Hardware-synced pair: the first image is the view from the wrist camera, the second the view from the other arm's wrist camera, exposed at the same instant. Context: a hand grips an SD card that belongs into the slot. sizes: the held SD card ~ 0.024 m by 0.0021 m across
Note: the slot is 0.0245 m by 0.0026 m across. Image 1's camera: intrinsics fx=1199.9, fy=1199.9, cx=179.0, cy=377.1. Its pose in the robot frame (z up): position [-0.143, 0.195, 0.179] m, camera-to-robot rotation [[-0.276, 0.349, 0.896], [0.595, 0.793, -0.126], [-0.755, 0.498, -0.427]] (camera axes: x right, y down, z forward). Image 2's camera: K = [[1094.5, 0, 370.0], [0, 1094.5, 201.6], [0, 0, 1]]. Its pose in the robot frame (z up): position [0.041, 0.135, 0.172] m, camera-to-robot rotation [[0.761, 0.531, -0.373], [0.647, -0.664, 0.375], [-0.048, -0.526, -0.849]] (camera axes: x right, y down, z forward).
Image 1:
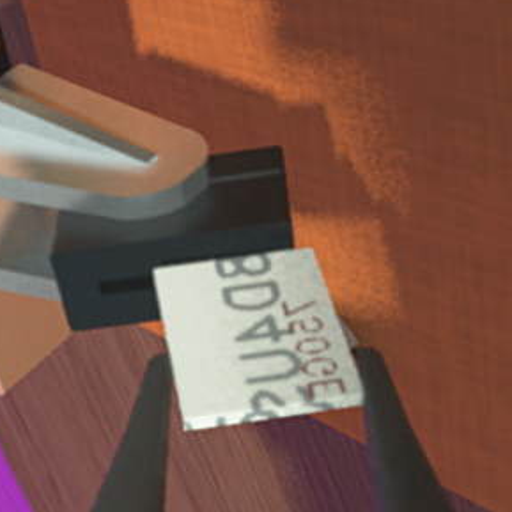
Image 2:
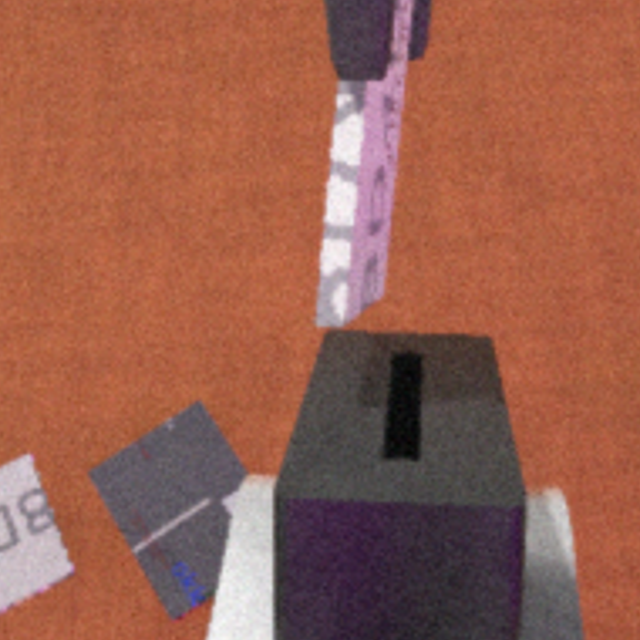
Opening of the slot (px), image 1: [176, 278]
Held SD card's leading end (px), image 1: [233, 263]
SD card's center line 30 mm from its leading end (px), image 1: [271, 402]
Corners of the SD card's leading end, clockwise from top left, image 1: [153, 268], [311, 246], [311, 257], [154, 279]
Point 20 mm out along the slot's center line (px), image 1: [176, 360]
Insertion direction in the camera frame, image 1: [0.01, -0.65, 0.76]
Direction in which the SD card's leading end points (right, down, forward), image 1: [-0.14, -0.68, 0.72]
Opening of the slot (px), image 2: [404, 398]
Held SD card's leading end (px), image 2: [353, 309]
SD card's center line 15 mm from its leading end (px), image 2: [370, 135]
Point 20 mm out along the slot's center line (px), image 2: [411, 142]
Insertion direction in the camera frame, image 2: [-0.02, 0.99, 0.16]
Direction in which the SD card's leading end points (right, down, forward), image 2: [-0.10, 0.99, 0.03]
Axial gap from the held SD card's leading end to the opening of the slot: 4.5 mm
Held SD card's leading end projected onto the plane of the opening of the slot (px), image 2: [352, 360]
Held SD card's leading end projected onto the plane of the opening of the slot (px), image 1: [232, 246]

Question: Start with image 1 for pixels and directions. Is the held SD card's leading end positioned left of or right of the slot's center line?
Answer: Right

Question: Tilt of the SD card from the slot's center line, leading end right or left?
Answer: Left

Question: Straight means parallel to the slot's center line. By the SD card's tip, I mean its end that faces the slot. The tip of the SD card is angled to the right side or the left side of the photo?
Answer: It is angled to the left side.

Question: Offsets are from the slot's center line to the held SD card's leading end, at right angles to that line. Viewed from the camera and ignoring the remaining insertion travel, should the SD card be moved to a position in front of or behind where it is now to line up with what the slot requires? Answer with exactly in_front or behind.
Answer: behind

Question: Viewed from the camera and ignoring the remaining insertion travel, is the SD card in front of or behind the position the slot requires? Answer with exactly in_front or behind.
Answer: in_front

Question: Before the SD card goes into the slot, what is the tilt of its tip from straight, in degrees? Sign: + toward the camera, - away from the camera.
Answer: +3.1°

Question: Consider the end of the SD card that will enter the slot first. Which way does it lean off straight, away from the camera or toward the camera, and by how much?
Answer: Toward the camera, 3.1°

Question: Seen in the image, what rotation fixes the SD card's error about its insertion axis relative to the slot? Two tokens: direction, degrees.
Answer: anticlockwise 5.6

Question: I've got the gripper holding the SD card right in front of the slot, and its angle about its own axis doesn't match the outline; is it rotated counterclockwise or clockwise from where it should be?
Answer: It's rotated 5.6° clockwise from where it should be.
